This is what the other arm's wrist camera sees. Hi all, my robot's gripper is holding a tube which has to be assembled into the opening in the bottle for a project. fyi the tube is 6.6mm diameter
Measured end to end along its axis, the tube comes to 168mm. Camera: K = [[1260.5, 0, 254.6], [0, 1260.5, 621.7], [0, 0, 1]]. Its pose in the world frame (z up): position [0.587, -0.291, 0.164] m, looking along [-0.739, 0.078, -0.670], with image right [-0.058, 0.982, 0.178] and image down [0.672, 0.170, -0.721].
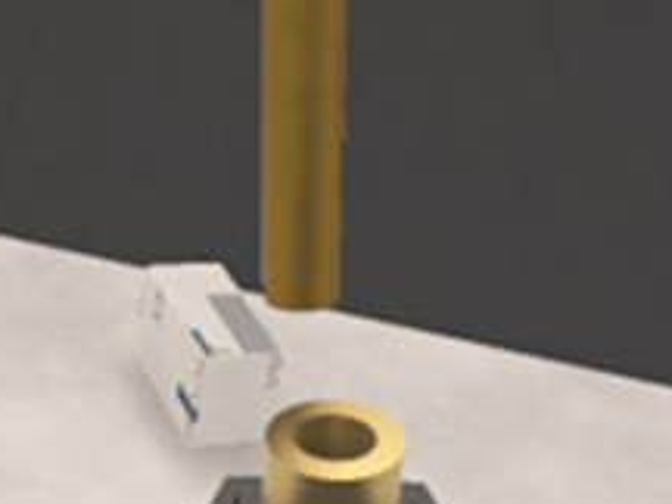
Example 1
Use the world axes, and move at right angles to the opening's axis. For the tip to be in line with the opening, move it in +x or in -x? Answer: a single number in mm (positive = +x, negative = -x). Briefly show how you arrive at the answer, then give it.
Move right ≈ 3.7 mm, along [0.01, 0.99, 0.16]
Move away from the camera ≈ -11.5 mm, along [-1.00, 0.01, 0.00]
x: 3.7 × 0.01 + -11.5 × -1.0 = 11.5 mm
Answer: 11.5
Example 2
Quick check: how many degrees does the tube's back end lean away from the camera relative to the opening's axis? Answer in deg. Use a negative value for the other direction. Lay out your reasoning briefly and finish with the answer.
Tip at (300, 299)
20 mm back along its center line: (304, 55)
If it were straight, that would be at (313, 65)
The difference has a component of 12.1 px away from the camera
At about 4.35 px/mm, that's 12.1 / 4.35 = 2.8 mm
Its back end leans asin(2.8 / 20) = 8° that way, so its tip points toward the camera
Answer: 8
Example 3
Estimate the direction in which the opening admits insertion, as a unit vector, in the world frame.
[0.00, 0.16, -0.99]
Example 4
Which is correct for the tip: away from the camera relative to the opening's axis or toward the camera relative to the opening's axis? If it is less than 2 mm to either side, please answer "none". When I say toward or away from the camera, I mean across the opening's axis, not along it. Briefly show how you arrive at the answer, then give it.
Tip at (300, 299), opening at (335, 437)
Gap along the axis ≈ 6.6 mm
Pushed straight in, it lands at (297, 365)
Its miss has a component of 70.1 px away from the camera
Scale that way ≈ 6.1 px/mm
Offset = 70.1 / 6.1 = 11.5 mm
Answer: away
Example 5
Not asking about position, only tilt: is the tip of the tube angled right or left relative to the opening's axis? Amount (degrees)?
right, 2 degrees
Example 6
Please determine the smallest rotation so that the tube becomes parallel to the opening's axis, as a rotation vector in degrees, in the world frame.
[-2, 8, 1]
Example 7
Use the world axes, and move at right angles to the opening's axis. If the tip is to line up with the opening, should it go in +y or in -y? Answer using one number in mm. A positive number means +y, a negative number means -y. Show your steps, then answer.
Move right ≈ 3.7 mm, along [0.01, 0.99, 0.16]
Move away from the camera ≈ -11.5 mm, along [-1.00, 0.01, 0.00]
y: 3.7 × 0.99 + -11.5 × 0.01 = 3.5 mm
Answer: 3.5
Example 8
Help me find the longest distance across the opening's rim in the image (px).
85 px
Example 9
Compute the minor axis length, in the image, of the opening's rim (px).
48 px
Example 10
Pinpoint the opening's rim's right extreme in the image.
(377, 440)
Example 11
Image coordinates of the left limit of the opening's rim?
(292, 435)
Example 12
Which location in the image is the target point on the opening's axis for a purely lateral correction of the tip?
(340, 369)
